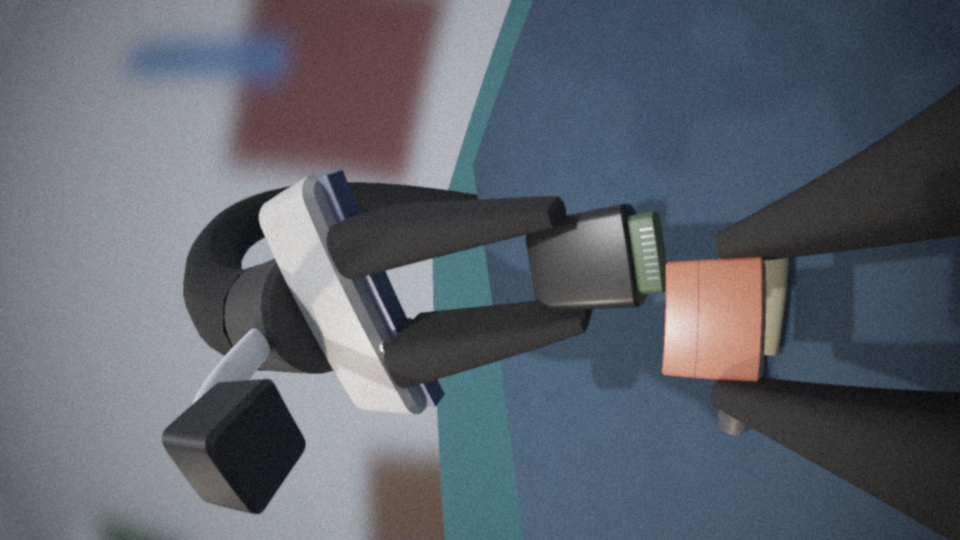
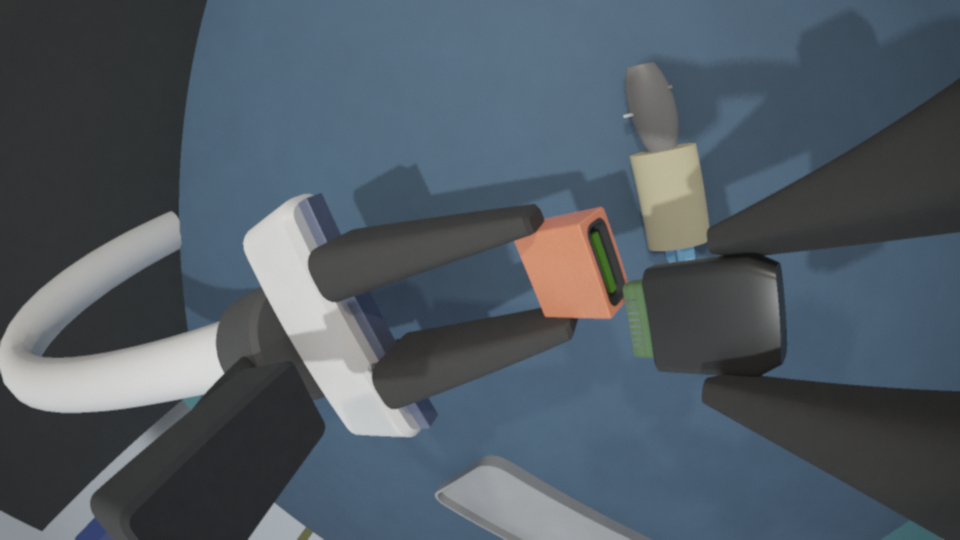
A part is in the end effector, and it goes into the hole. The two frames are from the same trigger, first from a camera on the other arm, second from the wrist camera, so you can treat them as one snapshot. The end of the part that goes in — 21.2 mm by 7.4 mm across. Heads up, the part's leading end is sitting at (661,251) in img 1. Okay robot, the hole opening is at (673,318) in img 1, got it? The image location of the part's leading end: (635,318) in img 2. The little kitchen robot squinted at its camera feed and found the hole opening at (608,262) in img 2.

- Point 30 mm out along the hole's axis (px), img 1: (577,315)
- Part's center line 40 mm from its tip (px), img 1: (541,266)
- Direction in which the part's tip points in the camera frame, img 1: [0.70, -0.09, -0.71]
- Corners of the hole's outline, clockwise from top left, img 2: (587,230), (602,218), (625,290), (612,305)
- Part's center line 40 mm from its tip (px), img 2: (777,314)
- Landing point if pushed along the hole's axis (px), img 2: (624,318)
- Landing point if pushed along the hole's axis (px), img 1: (673,250)
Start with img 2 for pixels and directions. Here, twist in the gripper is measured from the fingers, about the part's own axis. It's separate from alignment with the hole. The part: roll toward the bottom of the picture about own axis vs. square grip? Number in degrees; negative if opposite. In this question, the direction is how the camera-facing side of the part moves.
19
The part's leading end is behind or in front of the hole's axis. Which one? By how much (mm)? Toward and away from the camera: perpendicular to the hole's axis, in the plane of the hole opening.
Behind, 8.1 mm
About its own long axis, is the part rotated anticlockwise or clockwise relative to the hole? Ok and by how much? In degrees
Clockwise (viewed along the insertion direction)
Clockwise, 14°
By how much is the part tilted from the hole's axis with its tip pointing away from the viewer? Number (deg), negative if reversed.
3
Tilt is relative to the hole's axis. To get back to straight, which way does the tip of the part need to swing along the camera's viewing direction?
Toward the camera
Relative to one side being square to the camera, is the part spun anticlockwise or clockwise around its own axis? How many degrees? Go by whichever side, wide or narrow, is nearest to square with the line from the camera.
Anticlockwise, 18°
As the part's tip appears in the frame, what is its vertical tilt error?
Tip tilted down
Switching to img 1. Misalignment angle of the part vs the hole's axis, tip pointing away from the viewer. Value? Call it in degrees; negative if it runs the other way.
2
